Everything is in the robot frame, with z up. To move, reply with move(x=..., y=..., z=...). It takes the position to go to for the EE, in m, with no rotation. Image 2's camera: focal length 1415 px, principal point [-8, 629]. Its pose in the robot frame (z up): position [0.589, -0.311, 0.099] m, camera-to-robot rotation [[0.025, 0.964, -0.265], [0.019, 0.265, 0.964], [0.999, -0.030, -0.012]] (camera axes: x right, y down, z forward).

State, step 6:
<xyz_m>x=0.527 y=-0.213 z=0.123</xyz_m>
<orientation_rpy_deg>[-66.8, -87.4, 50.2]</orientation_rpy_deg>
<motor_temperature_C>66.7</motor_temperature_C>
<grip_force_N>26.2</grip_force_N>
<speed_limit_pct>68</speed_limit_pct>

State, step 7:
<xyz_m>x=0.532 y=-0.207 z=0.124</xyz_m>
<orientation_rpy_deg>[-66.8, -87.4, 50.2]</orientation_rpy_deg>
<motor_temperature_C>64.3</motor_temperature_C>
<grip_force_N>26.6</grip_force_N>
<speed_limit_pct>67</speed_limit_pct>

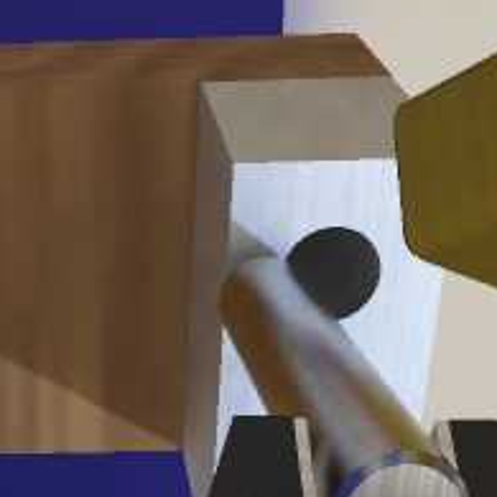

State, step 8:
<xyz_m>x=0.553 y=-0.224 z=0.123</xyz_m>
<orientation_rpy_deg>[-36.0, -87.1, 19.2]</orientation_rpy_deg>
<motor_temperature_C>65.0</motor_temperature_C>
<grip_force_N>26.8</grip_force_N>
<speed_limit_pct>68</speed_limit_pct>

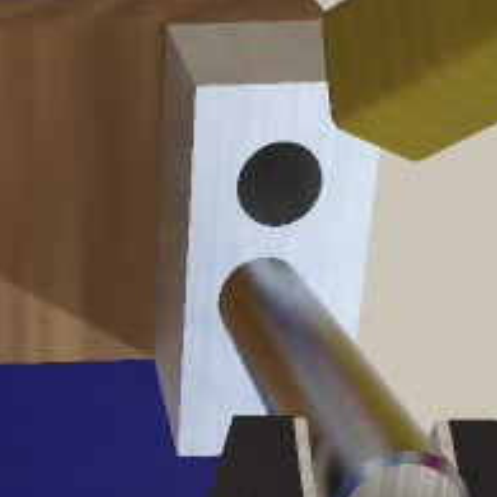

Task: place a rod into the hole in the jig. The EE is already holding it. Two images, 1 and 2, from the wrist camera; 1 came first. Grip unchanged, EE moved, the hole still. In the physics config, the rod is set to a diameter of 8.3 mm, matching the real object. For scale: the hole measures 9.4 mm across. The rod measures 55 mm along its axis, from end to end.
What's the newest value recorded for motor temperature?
65.0 C
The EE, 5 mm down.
move(x=0.553, y=-0.224, z=0.118)
